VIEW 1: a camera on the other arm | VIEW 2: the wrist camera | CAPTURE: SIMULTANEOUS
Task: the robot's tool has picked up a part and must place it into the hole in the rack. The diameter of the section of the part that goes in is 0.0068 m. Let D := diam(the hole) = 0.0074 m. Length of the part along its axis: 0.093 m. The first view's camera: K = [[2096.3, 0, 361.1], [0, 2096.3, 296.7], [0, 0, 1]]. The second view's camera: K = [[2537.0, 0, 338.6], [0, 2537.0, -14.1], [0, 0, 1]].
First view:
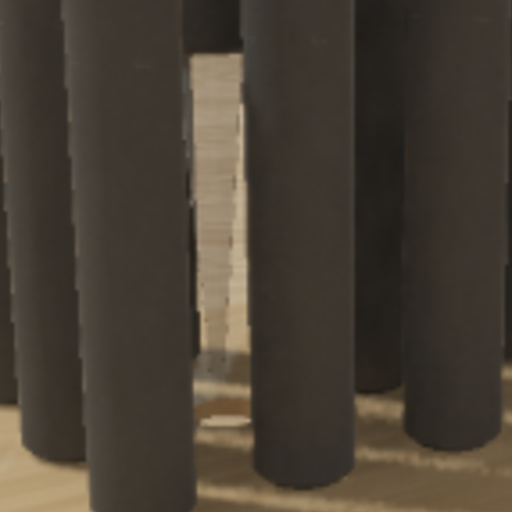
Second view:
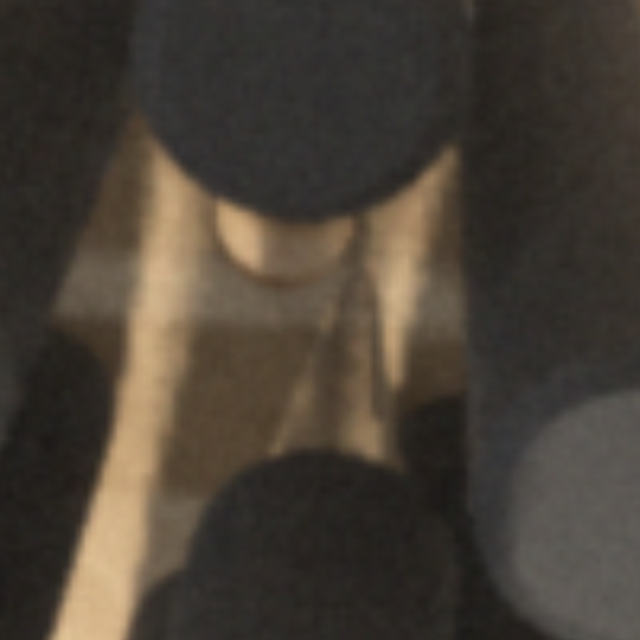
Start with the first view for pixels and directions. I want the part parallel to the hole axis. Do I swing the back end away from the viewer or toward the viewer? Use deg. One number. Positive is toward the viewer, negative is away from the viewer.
1
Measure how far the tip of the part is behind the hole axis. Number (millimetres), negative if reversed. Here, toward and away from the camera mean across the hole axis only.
-4.3
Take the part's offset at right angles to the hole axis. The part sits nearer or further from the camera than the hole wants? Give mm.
Nearer, 4.3 mm.
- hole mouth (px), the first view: (225, 412)
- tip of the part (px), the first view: (217, 375)
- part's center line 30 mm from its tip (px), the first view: (210, 92)
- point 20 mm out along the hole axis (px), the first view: (220, 234)
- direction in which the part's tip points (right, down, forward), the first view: [0.00, 0.94, 0.33]
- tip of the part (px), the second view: (361, 262)
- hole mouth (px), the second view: (282, 225)
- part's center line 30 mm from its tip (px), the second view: (329, 511)
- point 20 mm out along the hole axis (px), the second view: (259, 363)
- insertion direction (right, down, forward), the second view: [0.03, -0.23, 0.97]
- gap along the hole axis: 6.1 mm
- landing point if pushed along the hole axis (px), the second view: (364, 224)
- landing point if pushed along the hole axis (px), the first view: (218, 429)
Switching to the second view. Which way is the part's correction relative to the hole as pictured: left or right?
Left
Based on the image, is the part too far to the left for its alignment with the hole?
No
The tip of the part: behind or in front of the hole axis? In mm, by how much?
in front, 0.6 mm
